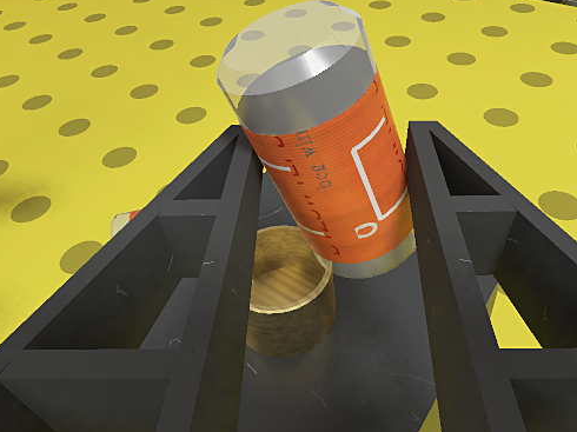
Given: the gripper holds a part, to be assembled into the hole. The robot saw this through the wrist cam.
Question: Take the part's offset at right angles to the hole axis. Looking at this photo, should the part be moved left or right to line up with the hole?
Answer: It should be moved left.
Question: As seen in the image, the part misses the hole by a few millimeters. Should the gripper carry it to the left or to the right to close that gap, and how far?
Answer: To the left, 19 mm
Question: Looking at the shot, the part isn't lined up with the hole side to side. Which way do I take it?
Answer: Left
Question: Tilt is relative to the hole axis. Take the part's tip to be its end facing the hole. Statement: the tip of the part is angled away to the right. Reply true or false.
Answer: true
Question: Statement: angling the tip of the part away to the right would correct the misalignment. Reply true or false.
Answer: false
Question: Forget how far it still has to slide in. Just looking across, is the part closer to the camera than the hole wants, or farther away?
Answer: closer
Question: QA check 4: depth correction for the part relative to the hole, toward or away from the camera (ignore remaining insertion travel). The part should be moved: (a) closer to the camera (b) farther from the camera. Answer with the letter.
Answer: b
